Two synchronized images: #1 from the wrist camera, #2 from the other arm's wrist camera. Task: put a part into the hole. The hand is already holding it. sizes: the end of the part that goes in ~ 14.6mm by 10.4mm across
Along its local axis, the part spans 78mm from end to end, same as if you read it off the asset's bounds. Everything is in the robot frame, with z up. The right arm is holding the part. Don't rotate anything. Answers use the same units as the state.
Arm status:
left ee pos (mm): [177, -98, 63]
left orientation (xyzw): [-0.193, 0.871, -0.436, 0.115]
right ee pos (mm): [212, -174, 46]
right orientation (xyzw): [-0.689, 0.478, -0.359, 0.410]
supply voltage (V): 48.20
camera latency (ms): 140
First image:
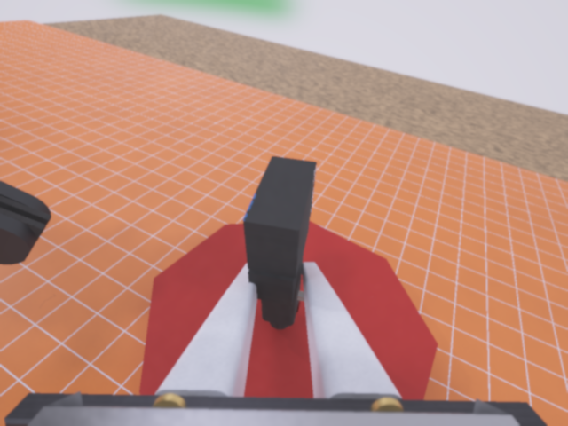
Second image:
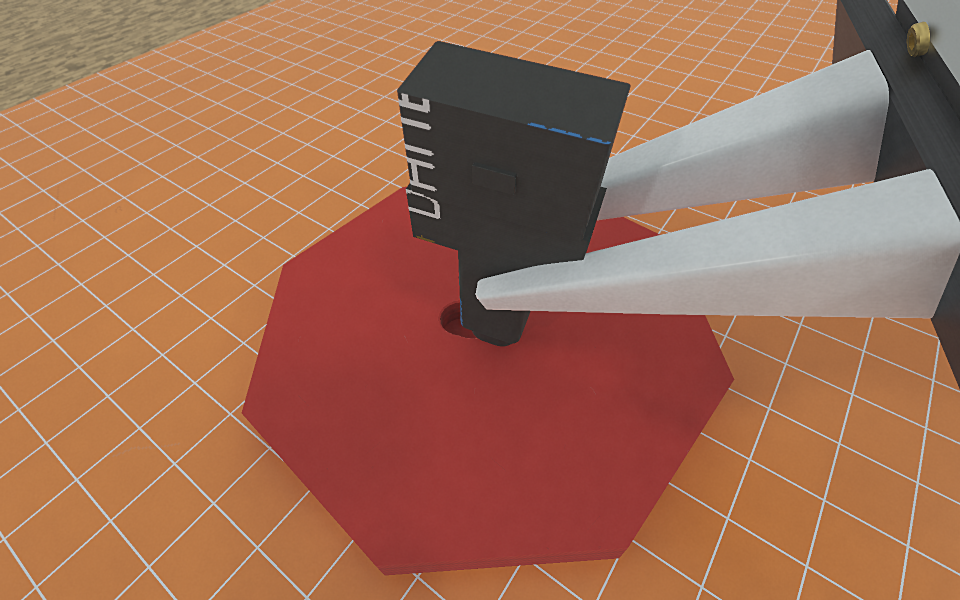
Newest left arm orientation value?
[-0.193, 0.871, -0.436, 0.115]

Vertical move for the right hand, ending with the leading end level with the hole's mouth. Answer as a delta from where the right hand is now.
[0, 0, -1]

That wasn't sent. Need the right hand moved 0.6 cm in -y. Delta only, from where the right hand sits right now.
[0, -6, 0]
